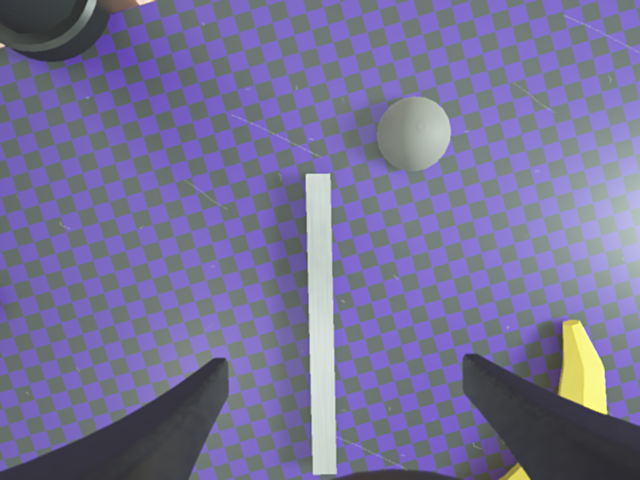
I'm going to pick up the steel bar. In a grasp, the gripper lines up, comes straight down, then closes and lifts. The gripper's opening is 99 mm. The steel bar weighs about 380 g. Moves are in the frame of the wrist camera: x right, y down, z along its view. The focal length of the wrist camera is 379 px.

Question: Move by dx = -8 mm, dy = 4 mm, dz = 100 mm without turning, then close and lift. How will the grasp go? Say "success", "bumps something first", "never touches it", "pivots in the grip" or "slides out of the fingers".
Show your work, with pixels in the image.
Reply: Open fingertips: [252, 329] and [396, 327]
Their height above the table: 19 mm
Way in: clear.
Between the pads: nothing. They close 5 mm short of it.
Answer: never touches it
